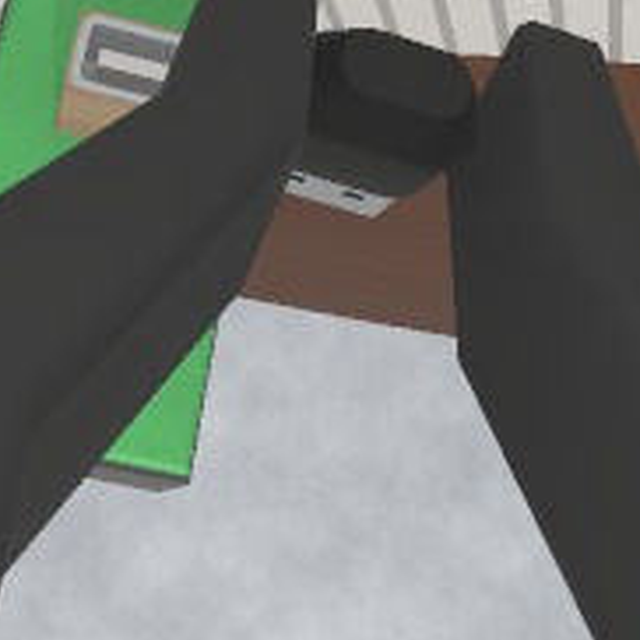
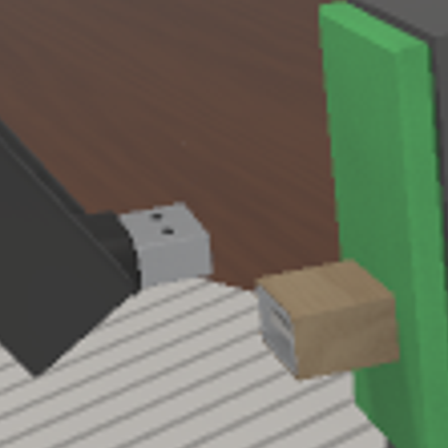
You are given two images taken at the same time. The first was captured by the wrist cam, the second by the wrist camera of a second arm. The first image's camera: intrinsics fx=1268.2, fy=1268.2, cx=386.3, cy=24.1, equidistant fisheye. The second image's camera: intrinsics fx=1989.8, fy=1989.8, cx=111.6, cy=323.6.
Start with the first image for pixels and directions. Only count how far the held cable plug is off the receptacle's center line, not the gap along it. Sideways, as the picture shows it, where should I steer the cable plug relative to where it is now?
Further left
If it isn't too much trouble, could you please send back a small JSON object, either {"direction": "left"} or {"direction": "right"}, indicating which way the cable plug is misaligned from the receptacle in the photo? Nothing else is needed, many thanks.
{"direction": "right"}
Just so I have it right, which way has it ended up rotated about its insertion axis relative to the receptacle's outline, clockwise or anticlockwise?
Clockwise
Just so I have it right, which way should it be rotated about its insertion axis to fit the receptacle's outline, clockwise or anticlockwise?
Anticlockwise
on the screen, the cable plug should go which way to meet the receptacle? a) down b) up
b
